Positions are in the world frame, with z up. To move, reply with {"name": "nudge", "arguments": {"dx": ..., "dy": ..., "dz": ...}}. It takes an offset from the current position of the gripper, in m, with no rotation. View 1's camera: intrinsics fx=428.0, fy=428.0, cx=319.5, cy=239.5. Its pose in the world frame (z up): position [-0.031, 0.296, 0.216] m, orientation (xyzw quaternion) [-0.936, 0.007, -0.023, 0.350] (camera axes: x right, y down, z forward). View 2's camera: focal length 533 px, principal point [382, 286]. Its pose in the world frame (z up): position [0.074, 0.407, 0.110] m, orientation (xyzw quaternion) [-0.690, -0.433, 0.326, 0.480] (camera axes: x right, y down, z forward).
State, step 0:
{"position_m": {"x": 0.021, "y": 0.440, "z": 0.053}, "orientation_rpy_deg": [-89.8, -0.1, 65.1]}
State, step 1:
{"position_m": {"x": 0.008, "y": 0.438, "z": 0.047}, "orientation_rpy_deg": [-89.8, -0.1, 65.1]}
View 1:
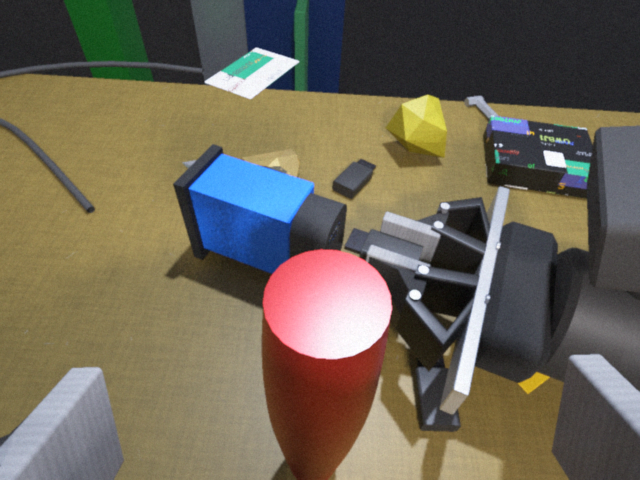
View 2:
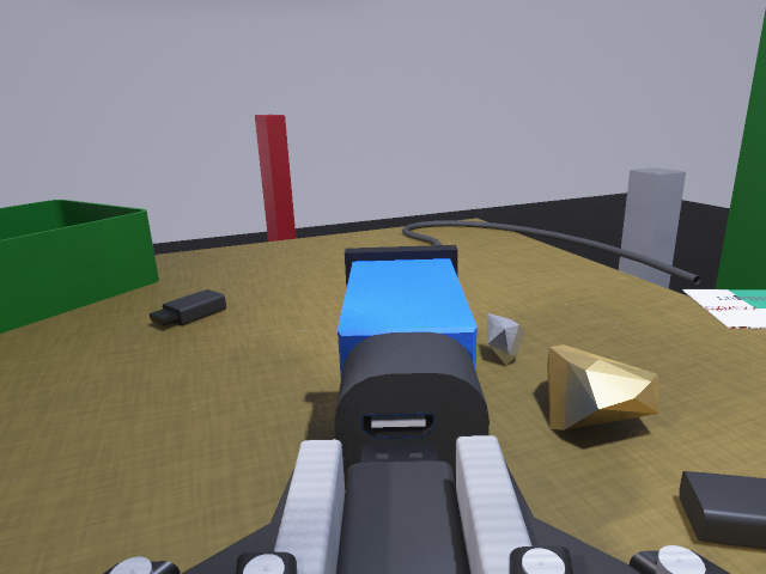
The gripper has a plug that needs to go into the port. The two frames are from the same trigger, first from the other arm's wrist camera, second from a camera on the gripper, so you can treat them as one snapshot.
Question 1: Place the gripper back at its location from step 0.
{"name": "nudge", "arguments": {"dx": 0.013, "dy": 0.002, "dz": 0.006}}
